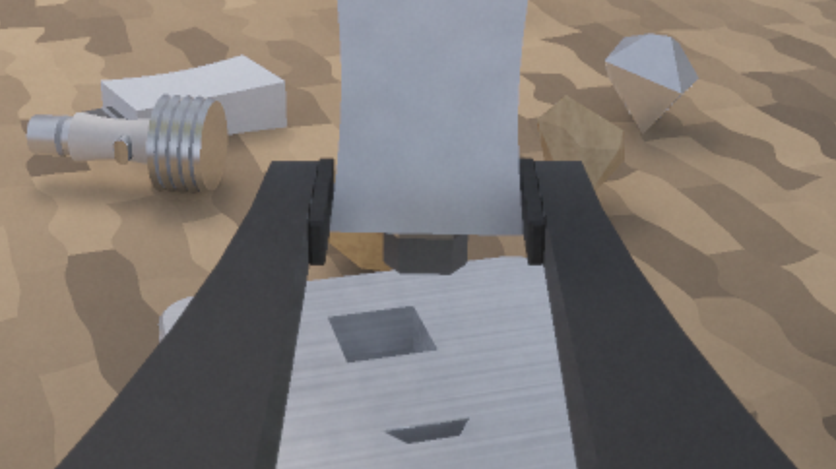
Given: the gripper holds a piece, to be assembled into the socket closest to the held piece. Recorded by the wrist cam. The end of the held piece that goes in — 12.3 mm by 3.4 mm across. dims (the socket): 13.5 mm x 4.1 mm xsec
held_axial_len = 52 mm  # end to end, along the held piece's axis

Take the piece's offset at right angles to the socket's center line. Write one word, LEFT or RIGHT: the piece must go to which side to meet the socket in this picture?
RIGHT
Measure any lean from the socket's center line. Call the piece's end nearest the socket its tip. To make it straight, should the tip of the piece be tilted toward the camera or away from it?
The tip should be tilted 2° away from the camera.
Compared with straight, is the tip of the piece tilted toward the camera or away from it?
The tip is tilted 2° toward the camera.
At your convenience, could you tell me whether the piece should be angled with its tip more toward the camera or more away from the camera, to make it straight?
Away
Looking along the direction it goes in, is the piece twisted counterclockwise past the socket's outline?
No.
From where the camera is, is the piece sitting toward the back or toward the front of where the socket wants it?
back
